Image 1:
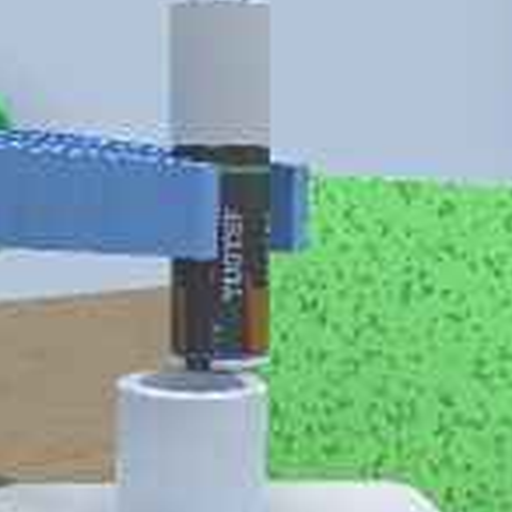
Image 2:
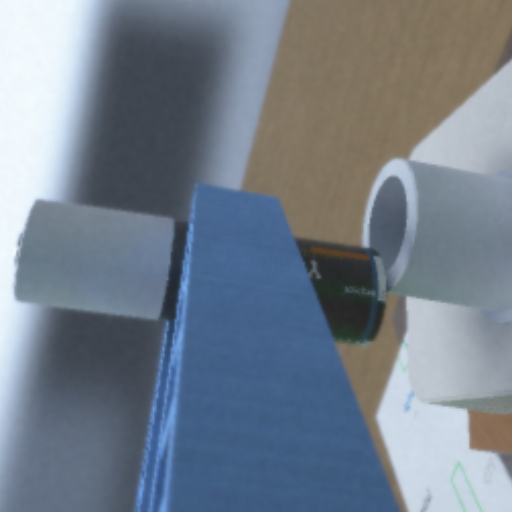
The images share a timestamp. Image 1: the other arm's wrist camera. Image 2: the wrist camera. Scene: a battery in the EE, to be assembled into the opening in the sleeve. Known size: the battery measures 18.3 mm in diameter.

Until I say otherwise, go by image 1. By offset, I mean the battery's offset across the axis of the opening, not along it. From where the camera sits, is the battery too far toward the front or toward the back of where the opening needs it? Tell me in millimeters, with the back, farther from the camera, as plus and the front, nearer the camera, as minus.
+13.5 mm
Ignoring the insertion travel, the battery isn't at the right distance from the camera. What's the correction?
Bring it closer to the camera.
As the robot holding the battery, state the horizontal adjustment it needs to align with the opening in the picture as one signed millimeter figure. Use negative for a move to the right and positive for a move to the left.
+4.7 mm
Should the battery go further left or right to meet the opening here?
left
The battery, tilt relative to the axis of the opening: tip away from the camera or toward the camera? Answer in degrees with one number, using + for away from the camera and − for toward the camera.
-2
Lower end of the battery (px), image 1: (219, 363)
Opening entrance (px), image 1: (192, 382)
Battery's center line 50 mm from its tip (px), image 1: (219, 87)
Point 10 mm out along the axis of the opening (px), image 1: (193, 324)
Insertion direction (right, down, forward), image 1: [-0.02, 0.99, 0.11]
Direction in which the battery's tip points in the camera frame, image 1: [0.00, 1.00, 0.08]
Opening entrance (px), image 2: (386, 223)
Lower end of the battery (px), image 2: (368, 296)
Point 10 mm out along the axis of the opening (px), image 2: (336, 214)
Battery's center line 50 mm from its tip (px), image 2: (109, 260)
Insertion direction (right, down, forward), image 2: [0.98, 0.19, 0.10]
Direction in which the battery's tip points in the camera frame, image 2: [0.98, 0.17, 0.13]
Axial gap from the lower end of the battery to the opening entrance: 1.0 mm
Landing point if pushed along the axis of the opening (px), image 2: (373, 297)
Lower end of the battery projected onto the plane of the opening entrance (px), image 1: (219, 368)
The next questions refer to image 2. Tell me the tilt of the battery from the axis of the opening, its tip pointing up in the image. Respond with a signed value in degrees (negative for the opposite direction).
+1
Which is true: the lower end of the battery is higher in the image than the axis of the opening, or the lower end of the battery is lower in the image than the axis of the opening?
Lower
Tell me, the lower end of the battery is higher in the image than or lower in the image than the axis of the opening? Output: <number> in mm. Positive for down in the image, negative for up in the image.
+14.2
